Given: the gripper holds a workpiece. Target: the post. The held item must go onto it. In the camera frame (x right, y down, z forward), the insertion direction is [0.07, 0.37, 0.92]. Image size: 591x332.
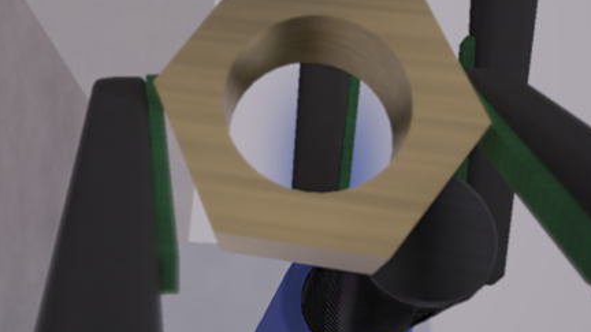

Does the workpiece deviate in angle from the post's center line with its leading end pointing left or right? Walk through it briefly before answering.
Leading end at (309, 138)
10 mm back along its center line: (313, 117)
If it were straight, that would be at (319, 112)
The difference has a component of 6.2 px left
At about 8.53 px/mm, that's 6.2 / 8.53 = 0.7 mm
Its back end leans asin(0.7 / 10) = 4° that way, so its leading end points right
So: Right
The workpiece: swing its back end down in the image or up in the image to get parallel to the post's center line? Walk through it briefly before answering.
Leading end at (309, 138)
10 mm back along its center line: (313, 117)
If it were straight, that would be at (319, 112)
The difference has a component of 5.3 px down in the image
At about 7.98 px/mm, that's 5.3 / 7.98 = 0.7 mm
Its back end leans asin(0.7 / 10) = 4° that way, so its leading end points up in the image
So: Up
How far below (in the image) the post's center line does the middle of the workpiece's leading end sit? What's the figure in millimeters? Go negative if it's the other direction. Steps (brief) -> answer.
Leading end at (309, 138), post at (425, 233)
Gap along the axis ≈ 11.7 mm
Pushed straight on, it lands at (300, 163)
Its miss has a component of 72.7 px up in the image
Scale that way ≈ 7.11 px/mm
Offset = 72.7 / 7.11 = 10.2 mm
So: -10.2
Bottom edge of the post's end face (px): (434, 302)
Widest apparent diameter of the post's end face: 142 px
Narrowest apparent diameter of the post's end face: 126 px
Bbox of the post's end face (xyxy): [357, 169, 494, 302]
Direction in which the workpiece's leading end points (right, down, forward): [0.15, 0.31, 0.94]
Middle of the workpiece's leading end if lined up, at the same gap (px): (448, 214)
